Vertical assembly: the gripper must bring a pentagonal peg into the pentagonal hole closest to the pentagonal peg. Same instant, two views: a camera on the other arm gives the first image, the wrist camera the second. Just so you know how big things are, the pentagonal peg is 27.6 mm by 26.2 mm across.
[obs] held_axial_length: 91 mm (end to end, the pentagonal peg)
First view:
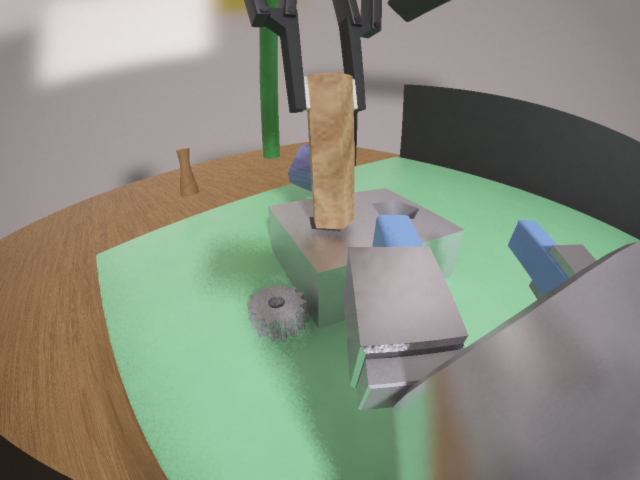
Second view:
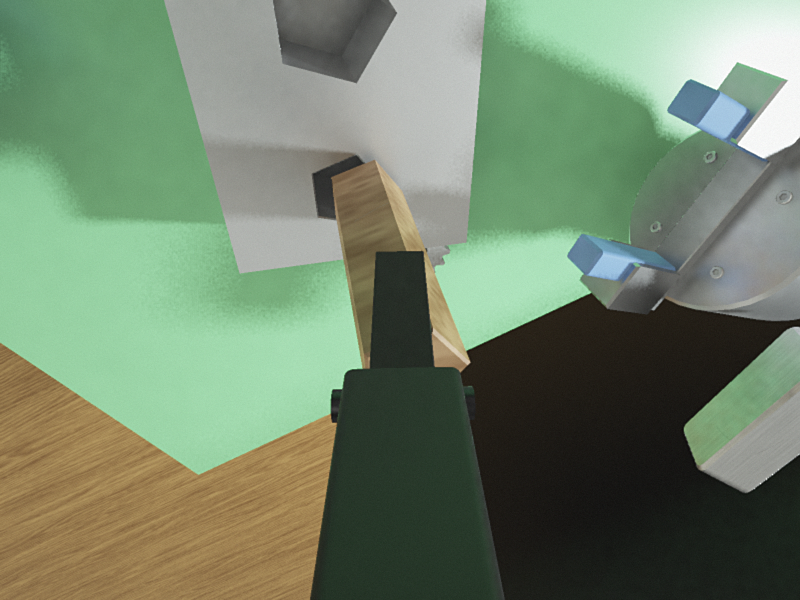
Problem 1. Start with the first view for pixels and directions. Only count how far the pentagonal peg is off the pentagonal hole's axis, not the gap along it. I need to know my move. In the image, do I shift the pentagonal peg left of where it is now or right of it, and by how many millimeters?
Left of it, 2.7 mm

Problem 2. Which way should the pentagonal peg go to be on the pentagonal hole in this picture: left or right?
left

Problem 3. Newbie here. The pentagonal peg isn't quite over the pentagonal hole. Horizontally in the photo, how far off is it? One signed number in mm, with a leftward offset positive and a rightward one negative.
-2.7 mm

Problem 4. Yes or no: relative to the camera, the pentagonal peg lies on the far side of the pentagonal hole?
No

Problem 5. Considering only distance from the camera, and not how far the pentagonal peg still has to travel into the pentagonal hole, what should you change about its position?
Move it farther from the camera

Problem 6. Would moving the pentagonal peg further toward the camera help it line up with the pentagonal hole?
No

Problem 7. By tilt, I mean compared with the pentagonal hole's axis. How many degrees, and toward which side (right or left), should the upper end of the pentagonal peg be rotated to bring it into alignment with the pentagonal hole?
3° to the right

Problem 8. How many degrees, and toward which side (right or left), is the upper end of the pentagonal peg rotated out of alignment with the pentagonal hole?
3° to the left
